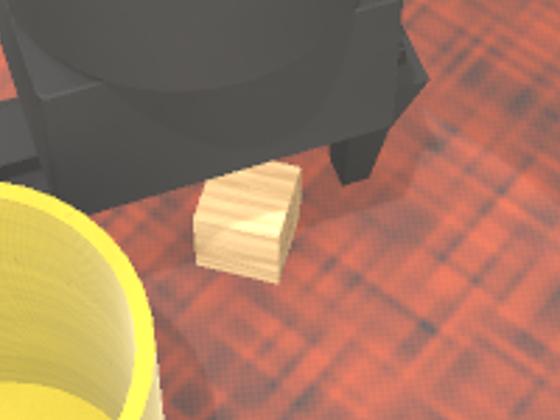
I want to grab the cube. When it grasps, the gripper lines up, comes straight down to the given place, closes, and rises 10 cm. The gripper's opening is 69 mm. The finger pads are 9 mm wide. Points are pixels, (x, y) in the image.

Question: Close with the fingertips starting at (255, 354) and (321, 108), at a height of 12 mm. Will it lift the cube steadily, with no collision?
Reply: Yes.
